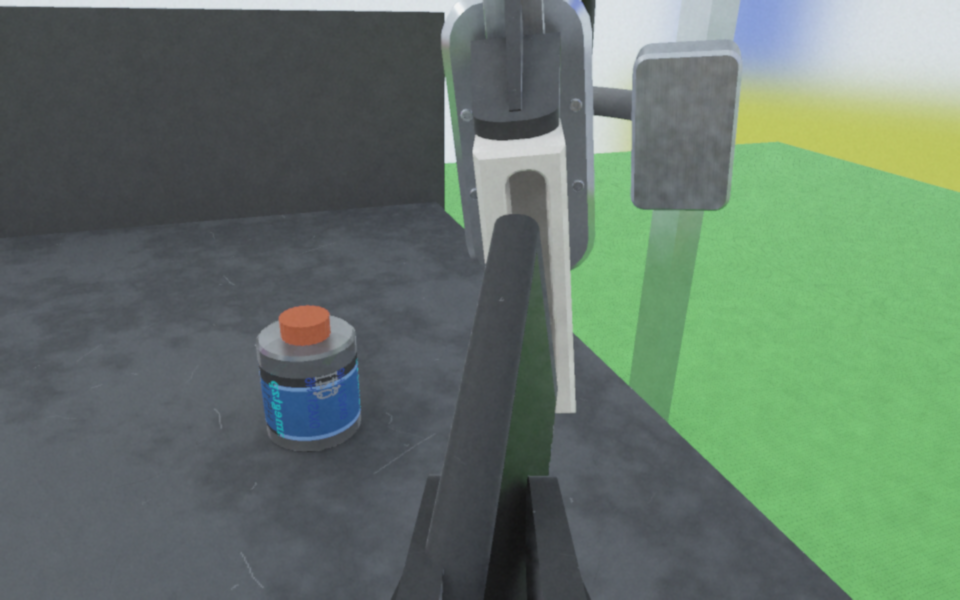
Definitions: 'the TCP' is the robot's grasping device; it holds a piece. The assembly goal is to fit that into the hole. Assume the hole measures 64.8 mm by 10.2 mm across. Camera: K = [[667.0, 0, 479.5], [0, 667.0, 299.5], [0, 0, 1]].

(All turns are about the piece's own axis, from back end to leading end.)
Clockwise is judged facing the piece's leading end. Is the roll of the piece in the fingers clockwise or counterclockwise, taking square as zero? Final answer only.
clockwise
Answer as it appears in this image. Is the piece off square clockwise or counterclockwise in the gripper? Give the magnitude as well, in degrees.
counterclockwise, 8.2 degrees
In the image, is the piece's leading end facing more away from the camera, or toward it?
away
